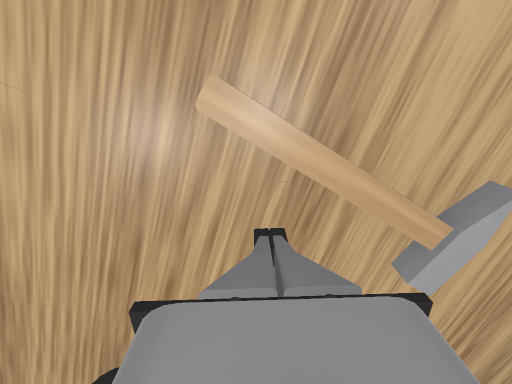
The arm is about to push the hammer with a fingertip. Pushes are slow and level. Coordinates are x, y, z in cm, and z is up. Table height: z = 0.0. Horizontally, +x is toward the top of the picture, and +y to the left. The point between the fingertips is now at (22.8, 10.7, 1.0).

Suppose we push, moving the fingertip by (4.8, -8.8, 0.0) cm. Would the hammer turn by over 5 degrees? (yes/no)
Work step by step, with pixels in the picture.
The push goes from (269, 236) to (427, 160).
In the picture, it goes mostly right.
The center of mass is at (432, 237).
The push's line passes above the center of mass.
Pushing right, above the center of mass, turns it clockwise.
Answer: yes
